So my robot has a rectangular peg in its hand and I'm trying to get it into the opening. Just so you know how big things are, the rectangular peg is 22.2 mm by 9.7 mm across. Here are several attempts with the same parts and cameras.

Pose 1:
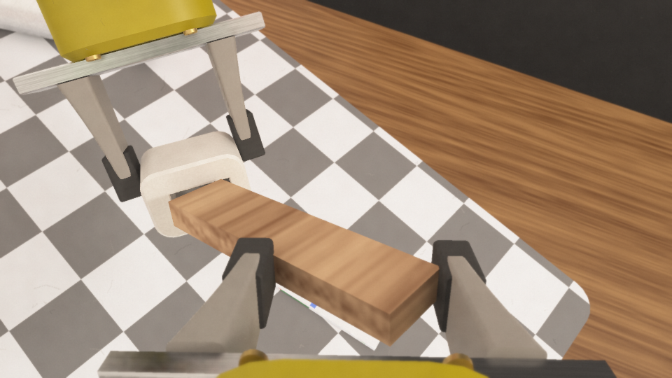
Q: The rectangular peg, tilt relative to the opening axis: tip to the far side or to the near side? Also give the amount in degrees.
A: 5° to the far side

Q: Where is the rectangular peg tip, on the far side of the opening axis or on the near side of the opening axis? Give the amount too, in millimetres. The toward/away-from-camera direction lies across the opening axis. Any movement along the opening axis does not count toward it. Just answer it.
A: 3.6 mm to the near side

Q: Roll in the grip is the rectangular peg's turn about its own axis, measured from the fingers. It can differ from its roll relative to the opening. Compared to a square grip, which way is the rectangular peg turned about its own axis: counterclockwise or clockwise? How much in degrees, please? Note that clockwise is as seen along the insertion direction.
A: 5° counterclockwise

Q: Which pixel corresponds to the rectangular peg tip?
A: x=198, y=201

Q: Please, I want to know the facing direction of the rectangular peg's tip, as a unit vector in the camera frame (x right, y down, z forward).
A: [-0.75, -0.25, 0.62]

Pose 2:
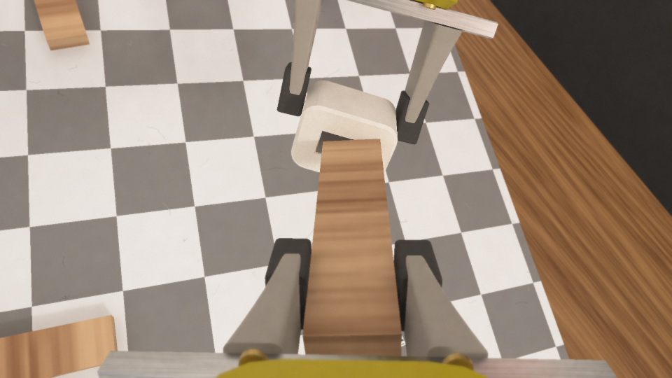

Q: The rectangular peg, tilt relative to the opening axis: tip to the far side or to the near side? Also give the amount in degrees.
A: 3° to the far side

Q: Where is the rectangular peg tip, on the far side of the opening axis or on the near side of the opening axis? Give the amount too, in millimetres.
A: 0.3 mm to the near side

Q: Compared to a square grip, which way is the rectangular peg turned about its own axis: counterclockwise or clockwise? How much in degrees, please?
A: 3° counterclockwise

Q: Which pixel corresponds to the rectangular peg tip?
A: x=352, y=151

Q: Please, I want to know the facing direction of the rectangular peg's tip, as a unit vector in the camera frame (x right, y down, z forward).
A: [0.03, -0.55, 0.83]

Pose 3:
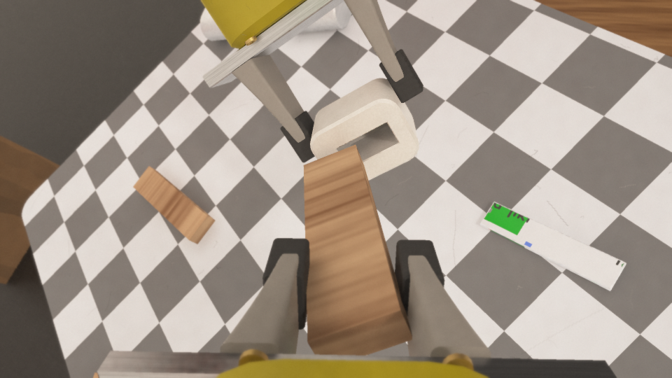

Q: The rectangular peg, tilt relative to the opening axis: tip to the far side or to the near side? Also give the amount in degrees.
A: 4° to the far side

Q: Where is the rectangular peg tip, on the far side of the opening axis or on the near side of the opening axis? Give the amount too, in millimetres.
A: 7.6 mm to the far side

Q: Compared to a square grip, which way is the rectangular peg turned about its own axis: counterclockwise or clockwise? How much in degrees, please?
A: 22° counterclockwise

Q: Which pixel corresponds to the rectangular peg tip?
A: x=333, y=165

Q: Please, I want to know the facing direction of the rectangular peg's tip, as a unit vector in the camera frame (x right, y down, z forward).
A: [-0.07, -0.47, 0.88]

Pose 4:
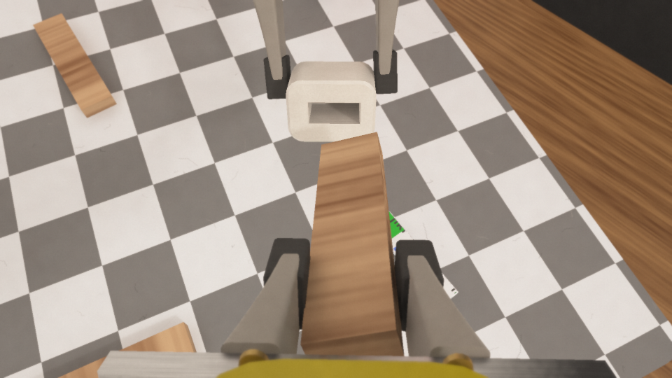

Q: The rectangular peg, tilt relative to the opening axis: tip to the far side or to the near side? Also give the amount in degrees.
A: 0°

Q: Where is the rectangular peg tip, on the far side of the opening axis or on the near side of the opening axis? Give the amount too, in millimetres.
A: 1.7 mm to the far side

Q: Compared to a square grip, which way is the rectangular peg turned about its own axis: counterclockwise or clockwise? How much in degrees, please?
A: 15° counterclockwise

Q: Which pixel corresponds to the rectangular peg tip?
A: x=352, y=148

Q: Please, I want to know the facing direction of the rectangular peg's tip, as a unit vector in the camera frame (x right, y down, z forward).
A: [0.03, -0.57, 0.82]

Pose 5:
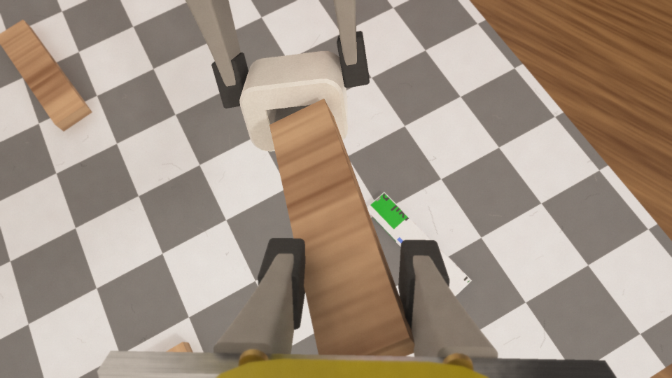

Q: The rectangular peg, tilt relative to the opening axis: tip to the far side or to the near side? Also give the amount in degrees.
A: 4° to the near side

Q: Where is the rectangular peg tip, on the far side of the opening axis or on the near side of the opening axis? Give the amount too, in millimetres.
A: 2.4 mm to the near side

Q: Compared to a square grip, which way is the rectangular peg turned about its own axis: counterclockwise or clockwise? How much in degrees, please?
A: 21° counterclockwise

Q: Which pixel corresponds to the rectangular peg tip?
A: x=302, y=120

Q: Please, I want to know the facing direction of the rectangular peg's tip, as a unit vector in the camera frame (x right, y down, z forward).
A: [-0.23, -0.71, 0.67]

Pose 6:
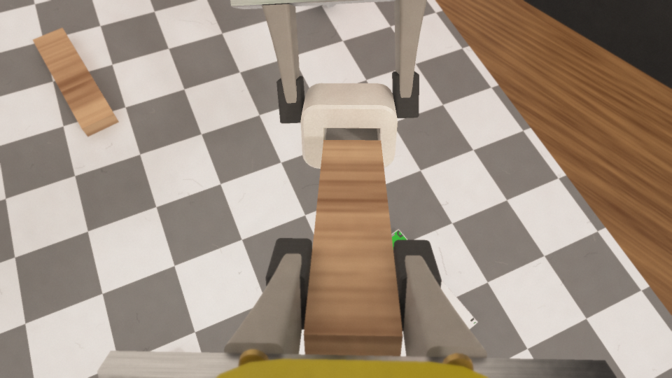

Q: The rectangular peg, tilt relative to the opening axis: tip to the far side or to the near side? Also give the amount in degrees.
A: 0°

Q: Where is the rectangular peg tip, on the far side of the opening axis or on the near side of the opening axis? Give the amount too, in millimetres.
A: 0.0 mm

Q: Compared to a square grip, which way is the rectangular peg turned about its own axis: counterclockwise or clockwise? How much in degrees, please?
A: 0°

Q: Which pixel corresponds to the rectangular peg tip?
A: x=352, y=151

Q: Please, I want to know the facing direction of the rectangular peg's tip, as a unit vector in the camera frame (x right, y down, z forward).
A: [0.03, -0.55, 0.83]

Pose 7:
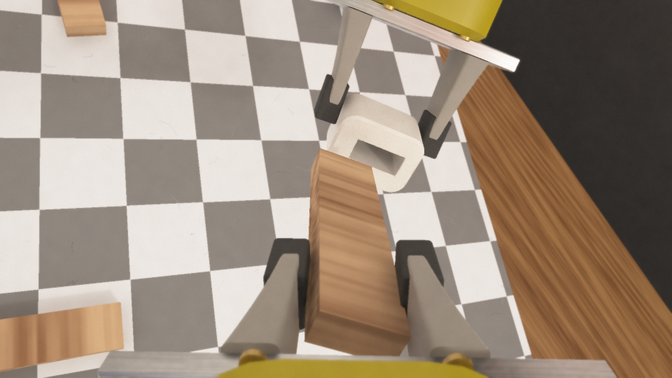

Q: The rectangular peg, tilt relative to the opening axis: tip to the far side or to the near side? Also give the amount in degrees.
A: 7° to the far side

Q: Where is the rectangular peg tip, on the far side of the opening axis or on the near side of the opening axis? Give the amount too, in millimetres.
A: 5.5 mm to the near side

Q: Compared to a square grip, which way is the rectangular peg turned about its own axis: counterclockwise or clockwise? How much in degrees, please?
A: 22° clockwise

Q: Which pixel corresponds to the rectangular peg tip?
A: x=341, y=167

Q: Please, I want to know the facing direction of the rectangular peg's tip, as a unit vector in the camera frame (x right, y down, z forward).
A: [-0.03, -0.46, 0.89]

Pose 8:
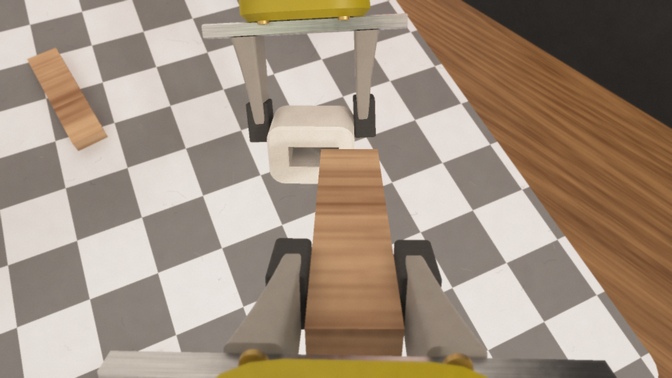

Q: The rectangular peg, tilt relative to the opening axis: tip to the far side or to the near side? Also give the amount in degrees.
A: 3° to the far side

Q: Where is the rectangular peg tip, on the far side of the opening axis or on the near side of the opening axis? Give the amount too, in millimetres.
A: 12.4 mm to the near side

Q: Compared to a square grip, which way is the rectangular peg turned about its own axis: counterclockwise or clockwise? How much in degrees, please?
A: 0°

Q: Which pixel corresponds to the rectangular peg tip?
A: x=349, y=160

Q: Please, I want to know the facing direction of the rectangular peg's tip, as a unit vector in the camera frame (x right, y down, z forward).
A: [0.01, -0.50, 0.87]
